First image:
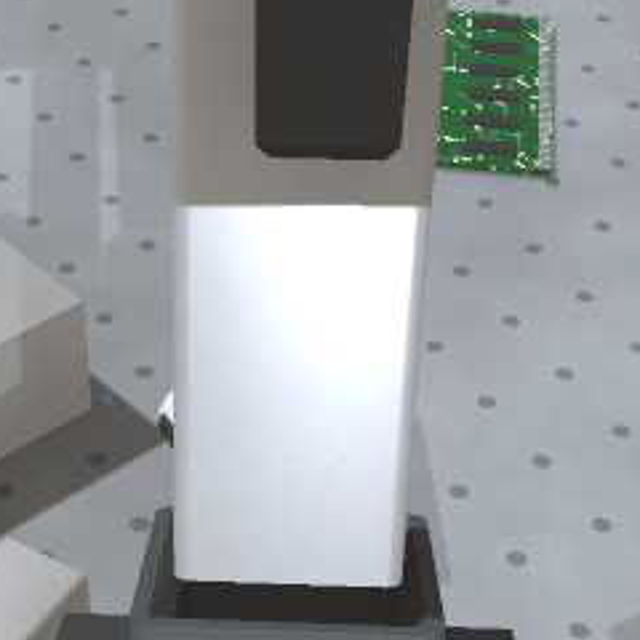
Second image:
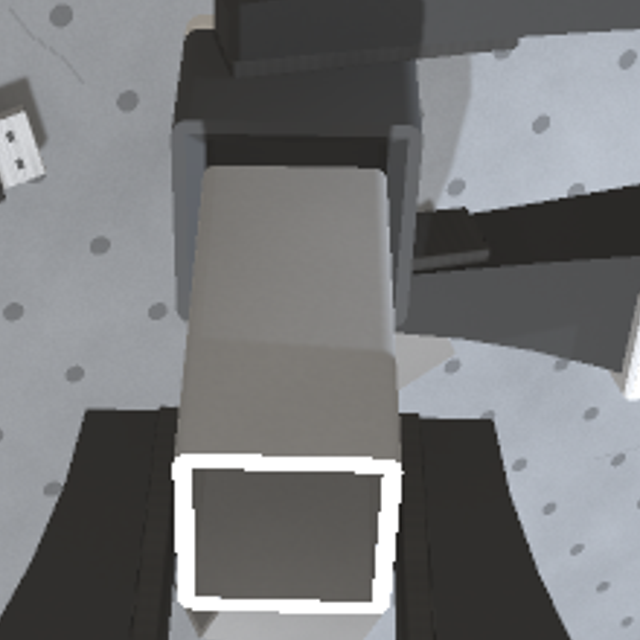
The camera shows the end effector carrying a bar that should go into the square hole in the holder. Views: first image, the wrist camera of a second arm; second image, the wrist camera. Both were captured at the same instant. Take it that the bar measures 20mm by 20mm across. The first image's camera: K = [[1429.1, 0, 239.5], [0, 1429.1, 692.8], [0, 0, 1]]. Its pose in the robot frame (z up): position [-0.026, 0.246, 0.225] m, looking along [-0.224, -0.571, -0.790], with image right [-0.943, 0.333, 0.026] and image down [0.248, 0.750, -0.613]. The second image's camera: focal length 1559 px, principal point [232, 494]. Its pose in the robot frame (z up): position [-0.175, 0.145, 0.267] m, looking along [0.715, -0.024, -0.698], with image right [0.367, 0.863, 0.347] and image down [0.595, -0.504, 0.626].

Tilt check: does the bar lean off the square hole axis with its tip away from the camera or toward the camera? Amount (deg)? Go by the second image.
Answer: 0.0°
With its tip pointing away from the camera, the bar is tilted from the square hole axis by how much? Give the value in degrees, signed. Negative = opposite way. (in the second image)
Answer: 0.0
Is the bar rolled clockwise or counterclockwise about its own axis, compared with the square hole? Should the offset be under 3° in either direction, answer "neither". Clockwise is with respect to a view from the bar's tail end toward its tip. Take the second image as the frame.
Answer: neither
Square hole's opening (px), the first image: [289, 564]
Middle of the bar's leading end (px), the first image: [289, 538]
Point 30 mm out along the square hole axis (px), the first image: [301, 236]
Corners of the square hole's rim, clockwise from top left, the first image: [189, 519], [392, 526], [403, 616], [171, 608]
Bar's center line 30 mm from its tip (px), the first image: [301, 203]
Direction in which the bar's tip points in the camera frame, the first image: [-0.02, 0.87, 0.49]
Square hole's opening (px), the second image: [293, 229]
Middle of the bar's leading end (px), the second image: [292, 243]
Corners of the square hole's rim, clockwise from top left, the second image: [203, 149], [389, 153], [377, 303], [206, 299]
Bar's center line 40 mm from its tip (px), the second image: [286, 486]
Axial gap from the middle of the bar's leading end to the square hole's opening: 2.7 mm
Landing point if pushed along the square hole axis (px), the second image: [293, 230]
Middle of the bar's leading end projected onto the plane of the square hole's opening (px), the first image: [288, 564]
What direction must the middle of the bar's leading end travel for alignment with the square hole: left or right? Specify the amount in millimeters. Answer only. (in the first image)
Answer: Right, 0.1 mm
